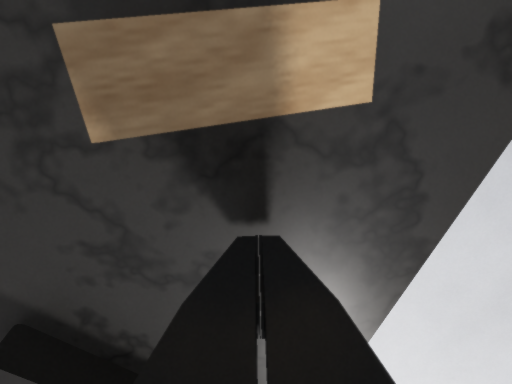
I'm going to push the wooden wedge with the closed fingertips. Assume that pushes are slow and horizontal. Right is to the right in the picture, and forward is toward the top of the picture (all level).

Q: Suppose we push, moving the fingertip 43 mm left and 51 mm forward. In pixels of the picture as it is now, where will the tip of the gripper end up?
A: [113, 111]

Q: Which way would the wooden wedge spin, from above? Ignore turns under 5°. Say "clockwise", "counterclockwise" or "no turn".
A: clockwise
